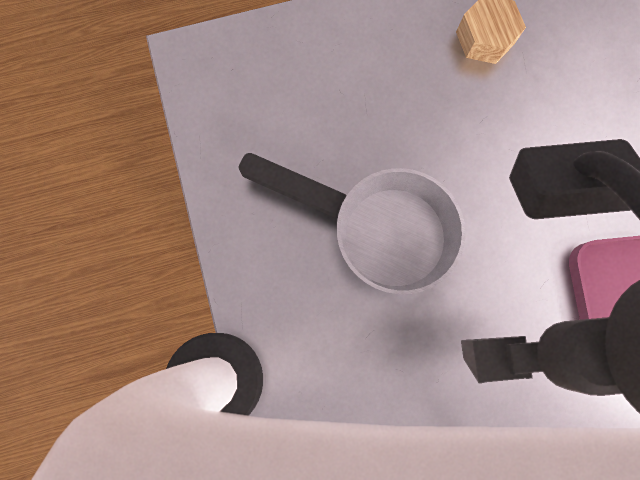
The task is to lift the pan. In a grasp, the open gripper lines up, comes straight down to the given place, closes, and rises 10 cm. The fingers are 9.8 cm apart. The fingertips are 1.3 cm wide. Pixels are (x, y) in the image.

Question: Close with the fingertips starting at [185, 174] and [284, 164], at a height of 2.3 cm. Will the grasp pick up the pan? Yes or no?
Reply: No
